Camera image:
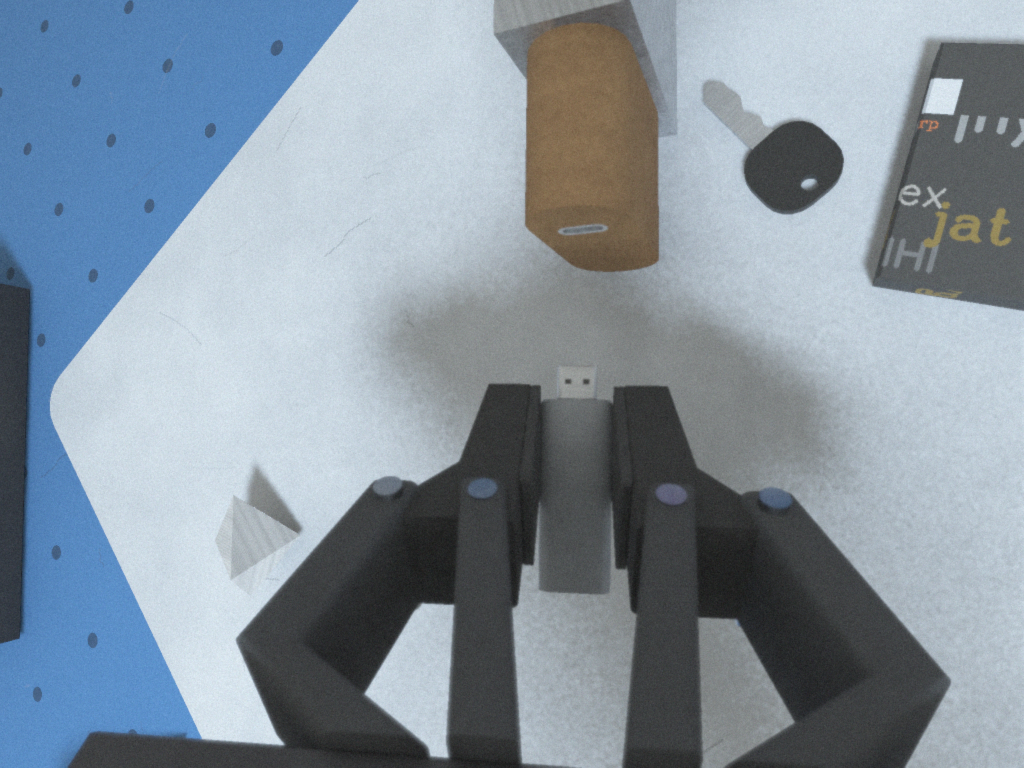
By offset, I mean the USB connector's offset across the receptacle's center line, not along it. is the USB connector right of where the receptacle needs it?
no
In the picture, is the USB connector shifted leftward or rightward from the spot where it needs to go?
It's shifted leftward.
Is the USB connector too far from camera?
No
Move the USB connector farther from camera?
Yes
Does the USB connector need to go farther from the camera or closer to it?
Farther from the camera, by 1.4 mm.
